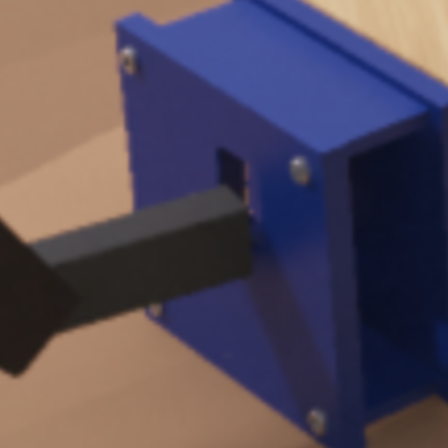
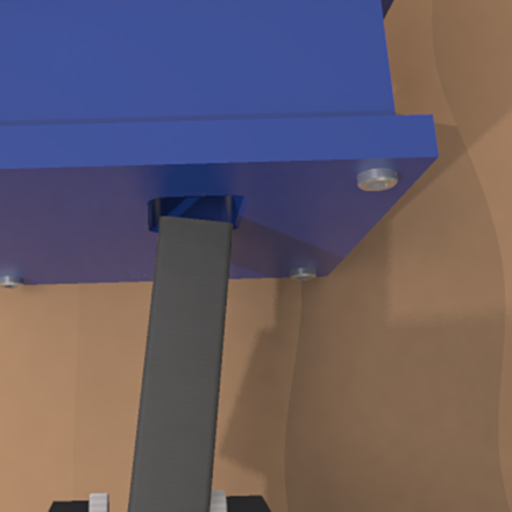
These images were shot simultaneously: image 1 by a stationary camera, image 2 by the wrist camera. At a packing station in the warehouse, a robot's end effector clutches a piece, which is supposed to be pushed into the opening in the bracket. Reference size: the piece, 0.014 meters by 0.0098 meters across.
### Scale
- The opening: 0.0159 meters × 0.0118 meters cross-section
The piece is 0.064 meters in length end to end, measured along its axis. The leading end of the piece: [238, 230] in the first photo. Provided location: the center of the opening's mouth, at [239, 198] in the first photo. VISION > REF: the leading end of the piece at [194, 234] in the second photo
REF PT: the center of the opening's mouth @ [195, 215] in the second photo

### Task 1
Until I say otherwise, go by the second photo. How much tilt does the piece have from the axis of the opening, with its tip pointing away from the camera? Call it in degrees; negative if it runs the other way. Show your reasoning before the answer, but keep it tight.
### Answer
If it were straight, the piece would be seen about 75° from end-on
It's seen about 74° from end-on
Its tail end leans 75 - 74 = 1° nearer to the camera, so its tip points further from the camera
Answer: 1
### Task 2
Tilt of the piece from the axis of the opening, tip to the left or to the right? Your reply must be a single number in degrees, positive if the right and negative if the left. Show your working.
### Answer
Tip at [194, 234]
30 mm back along its center line: [173, 456]
If it were straight, that would be at [204, 457]
The difference has a component of 31.5 px to the left
At about 7.74 px/mm, that's 31.5 / 7.74 = 4.1 mm
Its tail end leans asin(4.1 / 30) = 8° that way, so its tip points to the right
Answer: 8
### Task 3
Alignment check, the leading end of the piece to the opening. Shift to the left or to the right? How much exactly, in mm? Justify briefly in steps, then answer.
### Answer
Tip at [194, 234], opening at [195, 215]
Gap along the axis ≈ 0.9 mm
Pushed straight in, it lands at [194, 227]
Its miss has a component of 2.1 px to the left
Scale that way ≈ 7.28 px/mm
Offset = 2.1 / 7.28 = 0.3 mm
Answer: Right, 0.3 mm
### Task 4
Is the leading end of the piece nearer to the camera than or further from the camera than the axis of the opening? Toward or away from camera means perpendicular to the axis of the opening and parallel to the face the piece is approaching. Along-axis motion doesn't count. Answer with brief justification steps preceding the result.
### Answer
The second photo: tip at [194, 234], opening at [195, 215]
The first photo: tip at [238, 230], opening at [239, 198]
Let g be the gap along the axis, d the offset away from the second photo's camera, and s the offset to the right in the second photo
s ≈ -0.3 mm
In the second photo it looks 2.6 mm out along the axis: 0.96 g + 0.28 d = 2.6
In the first photo it looks 5.1 mm across the axis (down is positive): 0.86 d + 0.52 s = 5.1
Solving: g = 0.9 mm, d = 6.1 mm
Answer: Further
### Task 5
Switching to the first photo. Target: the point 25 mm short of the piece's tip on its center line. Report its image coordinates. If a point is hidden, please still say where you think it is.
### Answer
[102, 270]
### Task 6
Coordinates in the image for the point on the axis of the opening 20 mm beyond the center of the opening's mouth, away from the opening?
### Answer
[139, 238]
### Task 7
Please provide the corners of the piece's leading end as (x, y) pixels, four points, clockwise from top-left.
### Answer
[222, 183], [248, 207], [253, 277], [228, 252]
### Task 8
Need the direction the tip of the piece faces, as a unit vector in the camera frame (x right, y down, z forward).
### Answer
[0.82, -0.27, 0.50]
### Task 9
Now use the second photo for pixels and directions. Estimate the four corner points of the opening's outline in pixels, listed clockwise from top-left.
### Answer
[151, 198], [245, 195], [234, 230], [152, 232]
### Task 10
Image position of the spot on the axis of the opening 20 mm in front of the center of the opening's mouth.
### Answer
[202, 367]
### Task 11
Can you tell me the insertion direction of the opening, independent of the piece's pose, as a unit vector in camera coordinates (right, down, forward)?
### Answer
[-0.03, -0.95, 0.31]
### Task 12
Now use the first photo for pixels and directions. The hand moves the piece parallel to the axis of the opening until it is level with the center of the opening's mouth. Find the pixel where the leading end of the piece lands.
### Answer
[242, 228]
